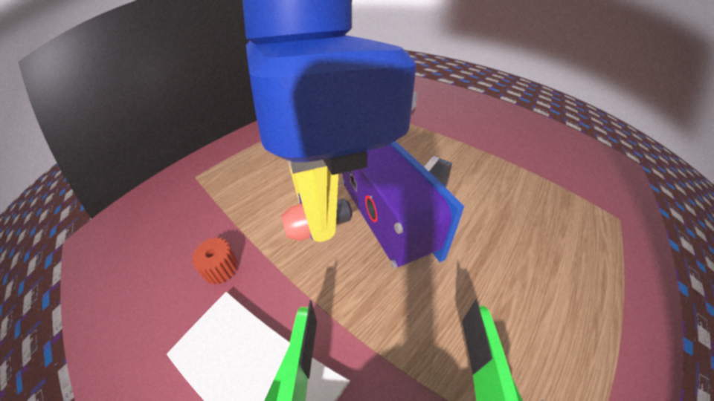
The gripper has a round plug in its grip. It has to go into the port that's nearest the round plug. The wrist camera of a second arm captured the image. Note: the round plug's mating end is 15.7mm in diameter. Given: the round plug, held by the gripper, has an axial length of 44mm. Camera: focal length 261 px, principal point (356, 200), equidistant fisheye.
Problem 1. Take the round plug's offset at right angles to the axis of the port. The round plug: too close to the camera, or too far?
Too close
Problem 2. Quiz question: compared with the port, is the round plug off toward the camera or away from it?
Toward it
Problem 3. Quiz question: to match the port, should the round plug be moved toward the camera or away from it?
Away from it
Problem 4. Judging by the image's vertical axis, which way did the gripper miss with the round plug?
Up
